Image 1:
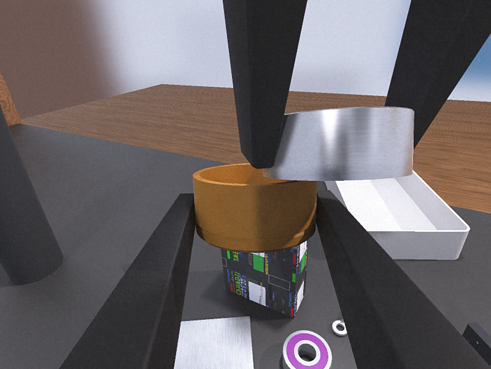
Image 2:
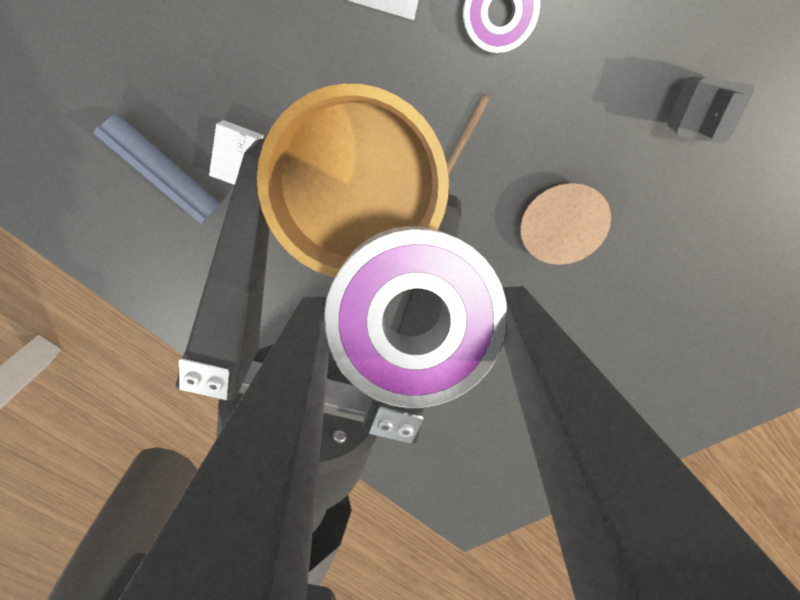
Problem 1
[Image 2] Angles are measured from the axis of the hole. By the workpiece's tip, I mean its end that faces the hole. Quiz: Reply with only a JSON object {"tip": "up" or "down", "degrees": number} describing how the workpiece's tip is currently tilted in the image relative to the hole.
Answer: {"tip": "down", "degrees": 6}

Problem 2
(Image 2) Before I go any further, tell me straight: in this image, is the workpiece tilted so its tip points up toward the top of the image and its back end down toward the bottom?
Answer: No

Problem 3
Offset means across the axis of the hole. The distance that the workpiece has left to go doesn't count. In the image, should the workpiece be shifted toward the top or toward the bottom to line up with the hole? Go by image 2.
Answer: Toward the top

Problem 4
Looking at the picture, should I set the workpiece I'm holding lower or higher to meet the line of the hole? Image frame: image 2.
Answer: higher

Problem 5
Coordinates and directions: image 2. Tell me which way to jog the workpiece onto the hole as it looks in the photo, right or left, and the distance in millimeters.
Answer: Left, 15 millimeters

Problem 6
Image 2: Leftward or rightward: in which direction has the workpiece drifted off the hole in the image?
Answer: Rightward

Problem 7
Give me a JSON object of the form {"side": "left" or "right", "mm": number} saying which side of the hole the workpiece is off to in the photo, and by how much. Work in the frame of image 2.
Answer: {"side": "right", "mm": 15}
